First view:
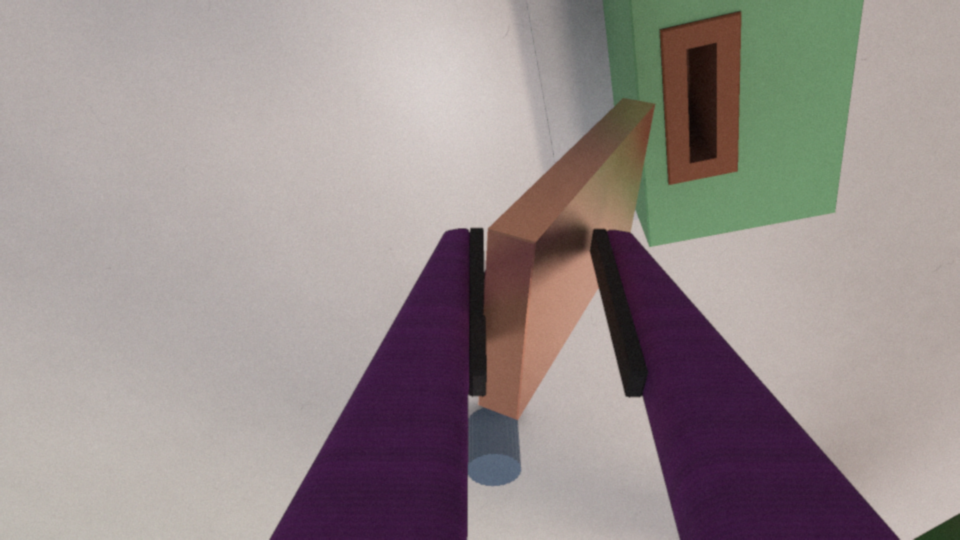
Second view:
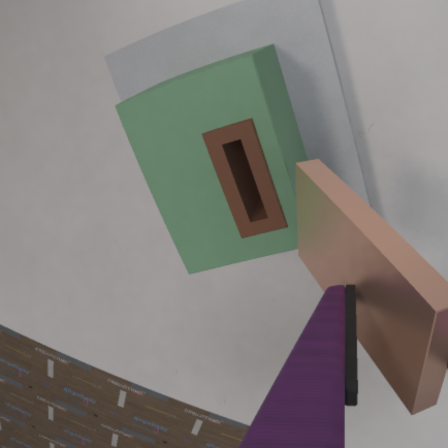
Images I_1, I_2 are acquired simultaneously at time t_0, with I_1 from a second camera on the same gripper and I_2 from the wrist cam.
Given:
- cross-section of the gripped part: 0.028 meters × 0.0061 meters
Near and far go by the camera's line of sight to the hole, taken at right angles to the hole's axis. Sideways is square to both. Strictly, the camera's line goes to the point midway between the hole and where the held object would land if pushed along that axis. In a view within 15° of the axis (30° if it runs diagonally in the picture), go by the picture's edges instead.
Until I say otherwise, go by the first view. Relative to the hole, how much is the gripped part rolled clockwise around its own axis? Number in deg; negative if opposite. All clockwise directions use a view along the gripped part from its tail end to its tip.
14.1
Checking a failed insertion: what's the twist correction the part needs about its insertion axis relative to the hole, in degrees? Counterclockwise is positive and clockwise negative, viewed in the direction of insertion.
14.1°
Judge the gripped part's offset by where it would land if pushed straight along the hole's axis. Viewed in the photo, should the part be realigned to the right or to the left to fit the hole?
Right
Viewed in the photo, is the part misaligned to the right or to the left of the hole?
Left
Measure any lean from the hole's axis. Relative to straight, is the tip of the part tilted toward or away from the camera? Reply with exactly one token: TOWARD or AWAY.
AWAY
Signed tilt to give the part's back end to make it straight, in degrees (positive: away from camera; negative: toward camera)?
+20.8°
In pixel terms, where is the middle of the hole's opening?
(702, 106)
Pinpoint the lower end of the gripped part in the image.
(626, 170)
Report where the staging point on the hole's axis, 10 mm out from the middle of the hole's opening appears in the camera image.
(715, 125)
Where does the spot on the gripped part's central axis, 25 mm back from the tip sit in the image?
(587, 222)
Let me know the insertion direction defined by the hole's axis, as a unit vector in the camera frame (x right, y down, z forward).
[-0.01, -0.61, 0.79]
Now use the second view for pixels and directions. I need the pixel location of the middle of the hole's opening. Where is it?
(245, 182)
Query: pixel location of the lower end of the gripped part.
(307, 209)
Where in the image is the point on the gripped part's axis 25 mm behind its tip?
(350, 260)
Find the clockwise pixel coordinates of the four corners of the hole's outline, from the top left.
(221, 144), (240, 138), (268, 218), (250, 222)
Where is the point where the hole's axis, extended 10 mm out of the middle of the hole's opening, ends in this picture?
(238, 194)
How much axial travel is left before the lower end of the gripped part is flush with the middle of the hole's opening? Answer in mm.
26.2 mm
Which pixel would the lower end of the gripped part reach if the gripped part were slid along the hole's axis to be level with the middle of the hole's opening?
(313, 174)
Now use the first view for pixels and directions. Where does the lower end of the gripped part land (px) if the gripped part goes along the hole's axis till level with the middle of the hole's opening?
(605, 114)
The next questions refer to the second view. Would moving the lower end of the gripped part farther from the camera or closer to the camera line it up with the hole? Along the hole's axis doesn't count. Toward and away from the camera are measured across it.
Farther
